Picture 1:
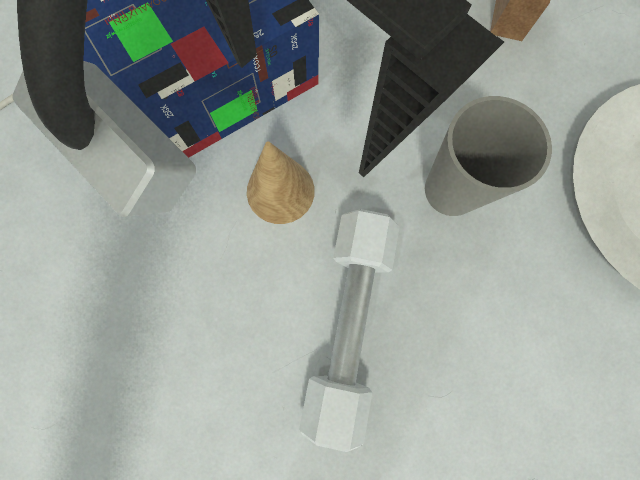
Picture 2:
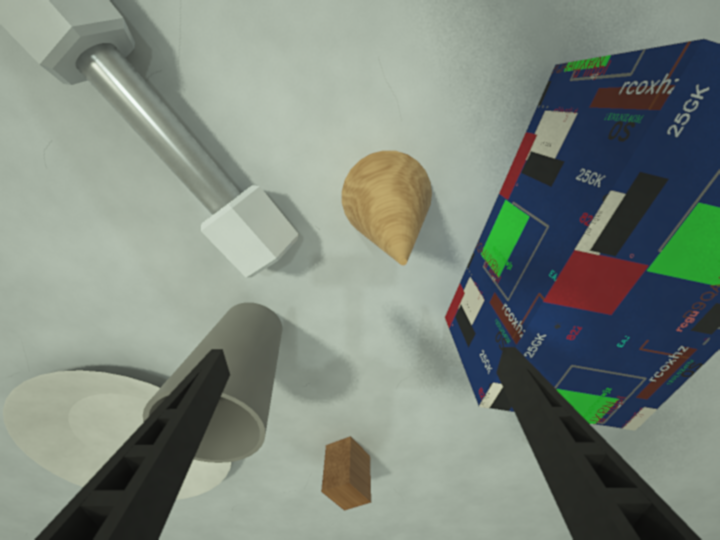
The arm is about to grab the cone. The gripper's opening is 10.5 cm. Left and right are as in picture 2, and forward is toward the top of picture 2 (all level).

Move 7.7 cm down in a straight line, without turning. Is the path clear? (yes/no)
yes
